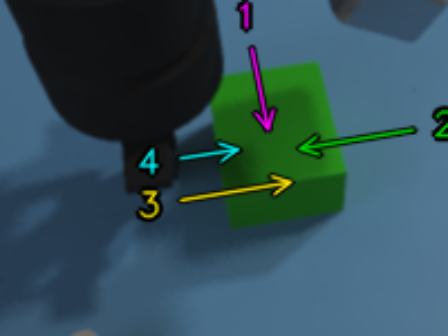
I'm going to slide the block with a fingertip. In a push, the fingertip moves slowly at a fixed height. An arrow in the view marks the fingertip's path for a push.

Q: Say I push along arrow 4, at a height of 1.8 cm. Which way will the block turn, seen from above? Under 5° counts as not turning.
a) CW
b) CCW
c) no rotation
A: c
